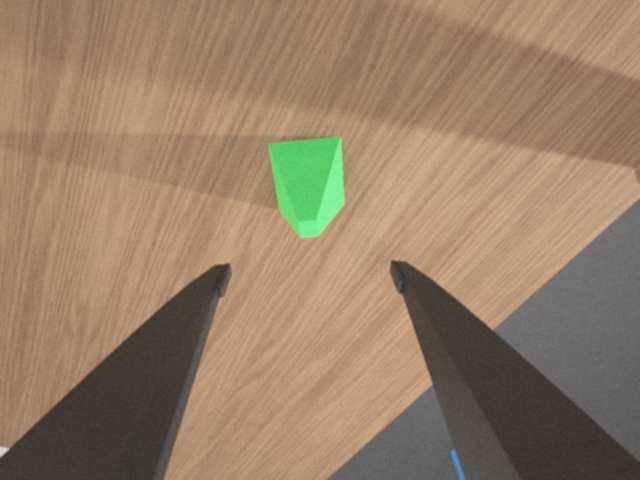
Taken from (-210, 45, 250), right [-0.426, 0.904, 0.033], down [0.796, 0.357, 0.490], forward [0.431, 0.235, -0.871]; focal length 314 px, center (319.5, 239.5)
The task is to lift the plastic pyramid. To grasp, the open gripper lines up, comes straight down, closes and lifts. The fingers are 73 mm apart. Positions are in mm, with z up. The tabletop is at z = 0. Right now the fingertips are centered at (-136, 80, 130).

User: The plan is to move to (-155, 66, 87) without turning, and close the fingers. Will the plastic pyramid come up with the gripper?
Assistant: No

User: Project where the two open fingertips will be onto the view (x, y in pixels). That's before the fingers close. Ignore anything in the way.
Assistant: (234, 187) and (368, 185)

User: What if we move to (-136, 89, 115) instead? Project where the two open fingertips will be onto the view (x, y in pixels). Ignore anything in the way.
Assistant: (254, 257) and (397, 254)

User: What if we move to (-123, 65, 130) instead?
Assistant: (191, 278) and (347, 275)

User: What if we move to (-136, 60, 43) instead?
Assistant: (230, 186) and (336, 185)

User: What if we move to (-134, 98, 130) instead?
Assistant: (267, 282) and (419, 279)

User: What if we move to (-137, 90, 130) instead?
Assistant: (253, 274) and (409, 271)

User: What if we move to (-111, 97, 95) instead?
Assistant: (259, 275) and (379, 273)

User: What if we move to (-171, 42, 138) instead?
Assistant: (154, 170) and (356, 168)

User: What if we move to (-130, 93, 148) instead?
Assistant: (248, 312) and (418, 309)
